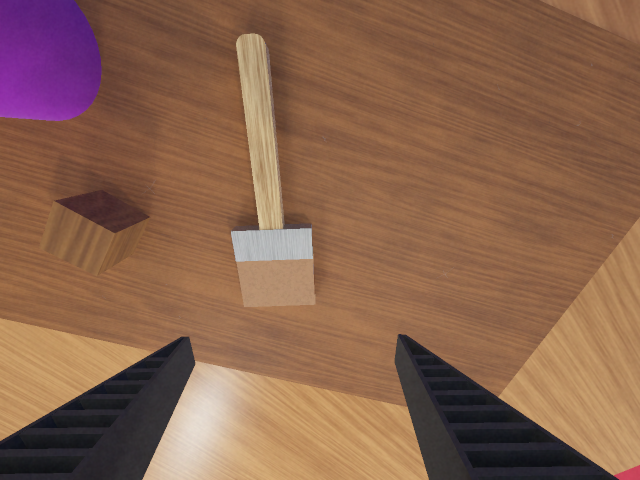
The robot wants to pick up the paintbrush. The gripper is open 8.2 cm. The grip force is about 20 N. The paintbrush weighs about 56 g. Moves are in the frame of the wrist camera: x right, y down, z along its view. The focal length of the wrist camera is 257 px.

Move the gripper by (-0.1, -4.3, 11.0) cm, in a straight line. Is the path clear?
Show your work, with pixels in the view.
Path of the gripper's tip: (294, 349) to (306, 241)
Height above the table: 12.1 cm to 0.3 cm
After 10.9 cm, a finger hits the paintbrush at (251, 254).
Answer: No.

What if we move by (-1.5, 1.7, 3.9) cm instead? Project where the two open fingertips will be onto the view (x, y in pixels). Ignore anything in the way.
(200, 351) and (348, 350)

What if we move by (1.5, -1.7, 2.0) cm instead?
(244, 296) and (414, 294)

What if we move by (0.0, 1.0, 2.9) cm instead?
(220, 345) and (379, 343)

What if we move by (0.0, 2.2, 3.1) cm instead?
(221, 367) and (378, 365)
